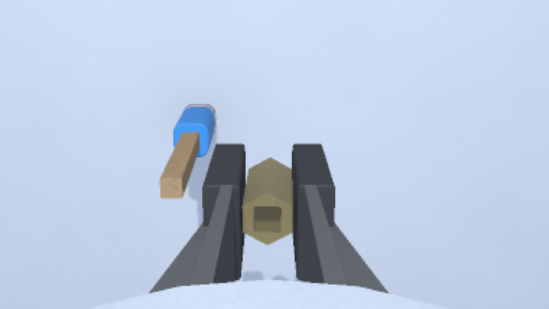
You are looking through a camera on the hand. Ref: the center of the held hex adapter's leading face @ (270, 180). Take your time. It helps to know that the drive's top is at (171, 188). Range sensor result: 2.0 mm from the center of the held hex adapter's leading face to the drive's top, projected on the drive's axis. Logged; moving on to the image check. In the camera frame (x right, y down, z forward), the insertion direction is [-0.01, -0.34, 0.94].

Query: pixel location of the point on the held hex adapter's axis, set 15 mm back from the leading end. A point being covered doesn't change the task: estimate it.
(268, 201)
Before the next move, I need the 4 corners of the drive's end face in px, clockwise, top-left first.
(159, 177), (181, 177), (182, 198), (160, 198)
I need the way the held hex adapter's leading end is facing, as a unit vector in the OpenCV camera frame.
[0.03, -0.37, 0.93]
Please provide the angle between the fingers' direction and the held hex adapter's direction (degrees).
3
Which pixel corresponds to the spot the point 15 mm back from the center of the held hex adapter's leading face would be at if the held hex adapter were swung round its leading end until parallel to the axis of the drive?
(271, 199)
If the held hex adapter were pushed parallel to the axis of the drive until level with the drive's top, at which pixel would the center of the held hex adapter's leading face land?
(270, 177)
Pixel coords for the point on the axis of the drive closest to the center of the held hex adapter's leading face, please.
(170, 190)
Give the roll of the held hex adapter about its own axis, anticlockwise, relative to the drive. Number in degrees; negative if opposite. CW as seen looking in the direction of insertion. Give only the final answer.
0
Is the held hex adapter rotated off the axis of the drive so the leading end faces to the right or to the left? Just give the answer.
Right
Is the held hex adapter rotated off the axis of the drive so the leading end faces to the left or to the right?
Right
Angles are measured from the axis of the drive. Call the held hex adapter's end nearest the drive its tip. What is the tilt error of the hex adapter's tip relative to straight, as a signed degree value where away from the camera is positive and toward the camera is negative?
-2°
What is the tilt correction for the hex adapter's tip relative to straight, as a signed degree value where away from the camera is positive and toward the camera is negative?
+2°
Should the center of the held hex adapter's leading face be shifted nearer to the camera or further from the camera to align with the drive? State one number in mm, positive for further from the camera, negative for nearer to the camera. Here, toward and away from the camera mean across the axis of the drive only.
9
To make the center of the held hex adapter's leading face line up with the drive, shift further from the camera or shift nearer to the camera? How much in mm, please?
9 mm further
